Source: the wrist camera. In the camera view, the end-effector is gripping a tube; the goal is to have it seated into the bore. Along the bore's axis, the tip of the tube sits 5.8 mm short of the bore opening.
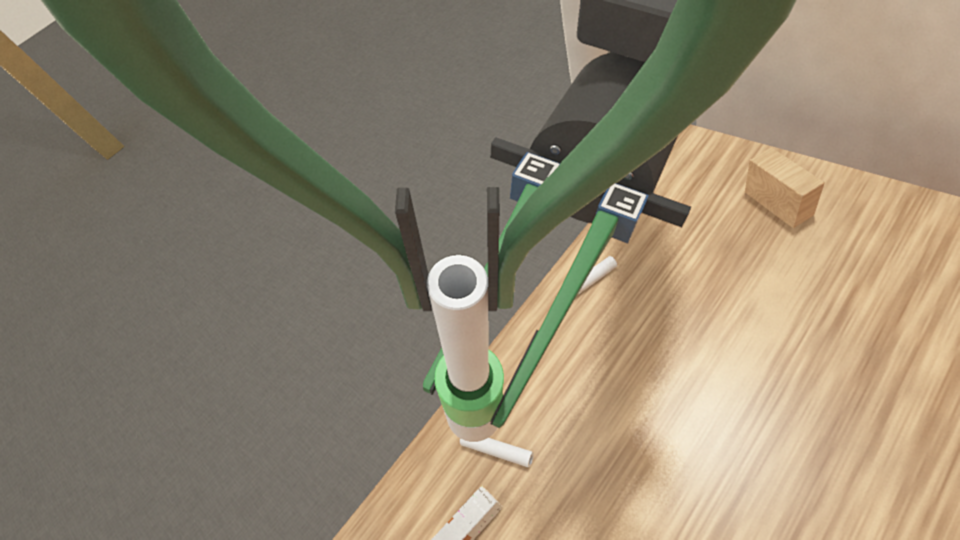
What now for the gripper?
It's lined up and straight, so slide it straight in.
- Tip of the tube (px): (468, 371)
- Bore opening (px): (469, 376)
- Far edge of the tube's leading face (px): (466, 352)
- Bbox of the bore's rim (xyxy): [445, 353, 493, 400]
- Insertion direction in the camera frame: [0.02, 0.46, 0.89]
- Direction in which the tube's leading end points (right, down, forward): [0.02, 0.46, 0.89]
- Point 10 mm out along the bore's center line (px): (468, 367)
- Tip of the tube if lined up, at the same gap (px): (468, 371)
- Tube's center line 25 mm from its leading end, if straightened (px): (465, 343)
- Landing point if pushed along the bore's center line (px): (469, 376)
